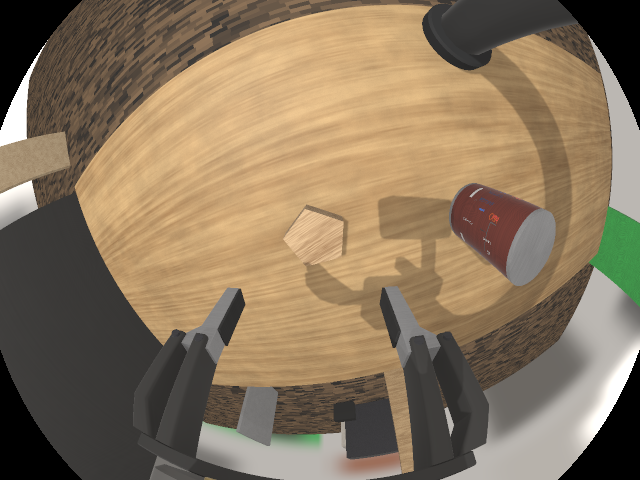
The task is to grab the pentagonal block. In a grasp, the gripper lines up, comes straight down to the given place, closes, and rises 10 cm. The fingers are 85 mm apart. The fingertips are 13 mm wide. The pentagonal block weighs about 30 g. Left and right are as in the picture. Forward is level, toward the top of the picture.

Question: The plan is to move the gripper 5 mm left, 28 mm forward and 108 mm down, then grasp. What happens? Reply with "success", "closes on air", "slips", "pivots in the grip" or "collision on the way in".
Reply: slips

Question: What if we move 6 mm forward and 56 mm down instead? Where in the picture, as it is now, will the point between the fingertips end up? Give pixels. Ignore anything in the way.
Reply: [314, 247]

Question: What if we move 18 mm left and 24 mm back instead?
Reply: [285, 324]

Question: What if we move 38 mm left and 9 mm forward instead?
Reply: [246, 283]

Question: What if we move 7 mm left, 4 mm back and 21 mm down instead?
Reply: [302, 283]
